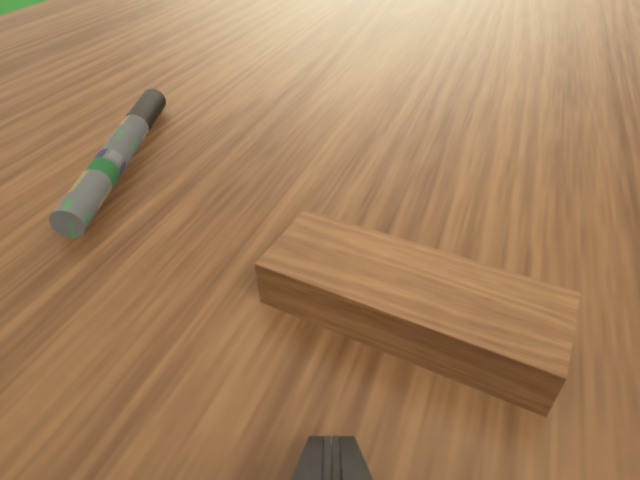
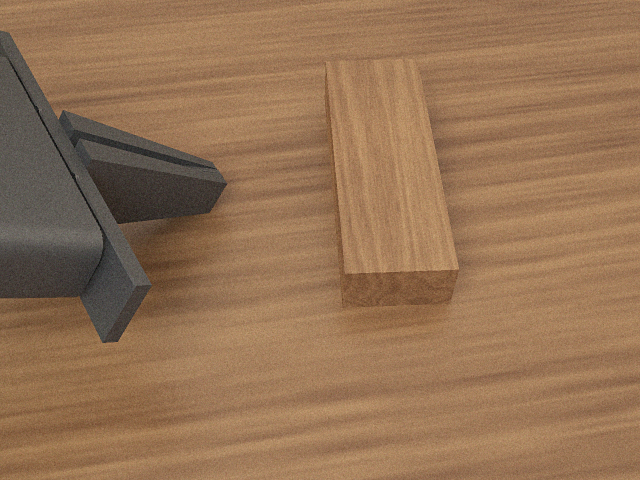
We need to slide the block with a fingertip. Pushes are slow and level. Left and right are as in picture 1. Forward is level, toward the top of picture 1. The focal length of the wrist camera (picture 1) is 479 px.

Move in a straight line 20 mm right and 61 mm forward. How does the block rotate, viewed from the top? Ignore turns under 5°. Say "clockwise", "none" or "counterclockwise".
clockwise
